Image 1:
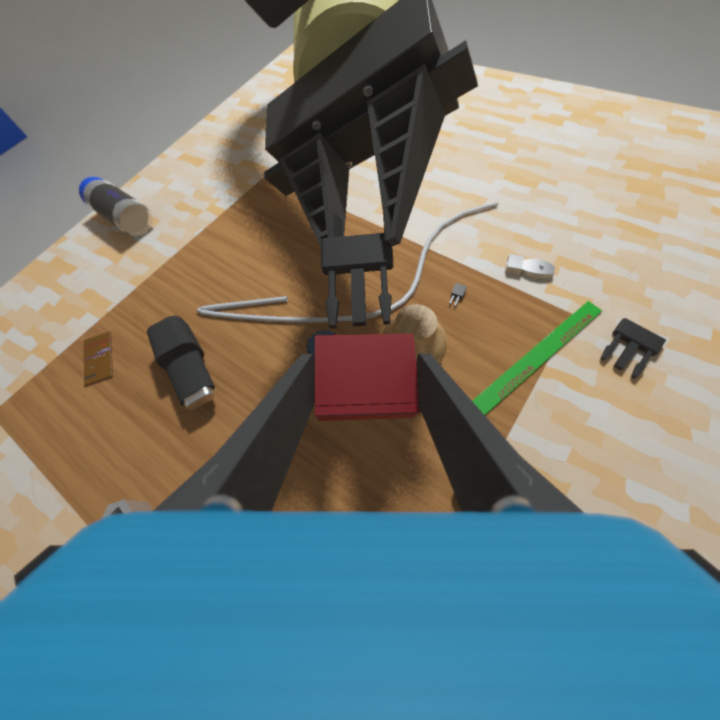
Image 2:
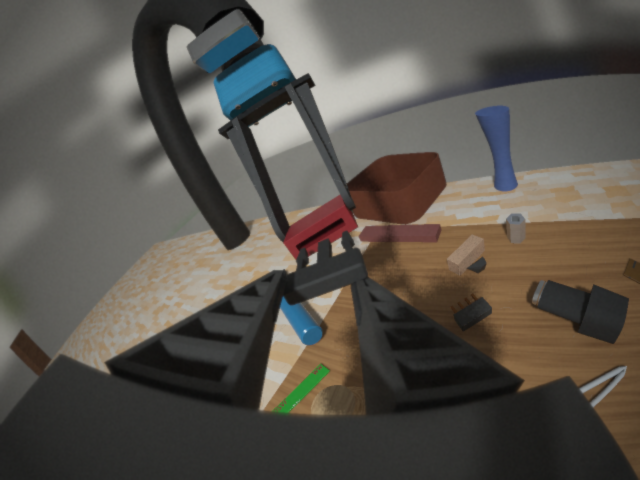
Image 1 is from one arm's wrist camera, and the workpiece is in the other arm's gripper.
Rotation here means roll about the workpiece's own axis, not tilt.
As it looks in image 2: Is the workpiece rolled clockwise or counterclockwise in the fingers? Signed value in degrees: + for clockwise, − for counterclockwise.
-26
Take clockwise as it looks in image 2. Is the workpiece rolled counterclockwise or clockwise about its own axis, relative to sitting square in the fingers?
counterclockwise
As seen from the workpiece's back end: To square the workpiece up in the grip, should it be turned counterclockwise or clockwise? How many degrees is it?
26° clockwise
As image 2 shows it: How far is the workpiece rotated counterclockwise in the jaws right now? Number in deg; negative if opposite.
+26
